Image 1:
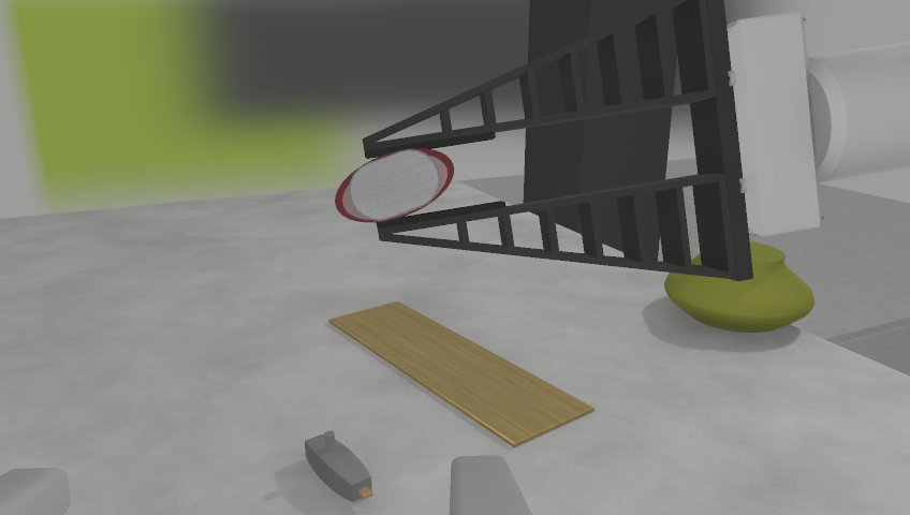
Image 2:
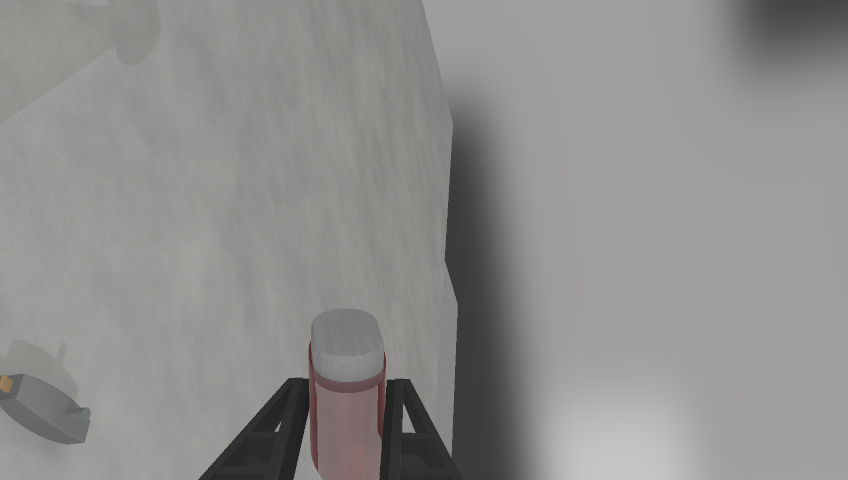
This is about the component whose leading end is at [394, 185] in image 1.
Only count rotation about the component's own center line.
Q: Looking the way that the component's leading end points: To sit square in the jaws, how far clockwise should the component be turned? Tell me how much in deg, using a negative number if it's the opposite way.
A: -11.1
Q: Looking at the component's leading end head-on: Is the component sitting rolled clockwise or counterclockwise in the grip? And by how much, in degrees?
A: Counterclockwise, 11.1 deg
